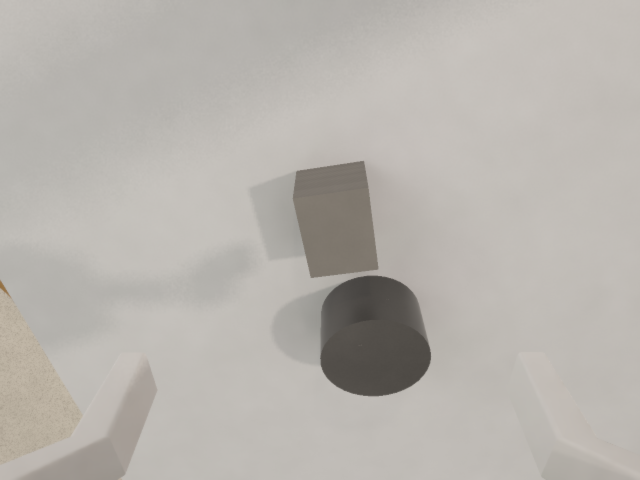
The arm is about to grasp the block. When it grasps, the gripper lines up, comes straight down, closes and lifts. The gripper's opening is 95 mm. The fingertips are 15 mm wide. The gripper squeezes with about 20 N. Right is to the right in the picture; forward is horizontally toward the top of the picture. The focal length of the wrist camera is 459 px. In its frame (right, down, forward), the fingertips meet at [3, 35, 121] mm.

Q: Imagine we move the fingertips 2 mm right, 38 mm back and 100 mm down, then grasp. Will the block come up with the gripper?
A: No.
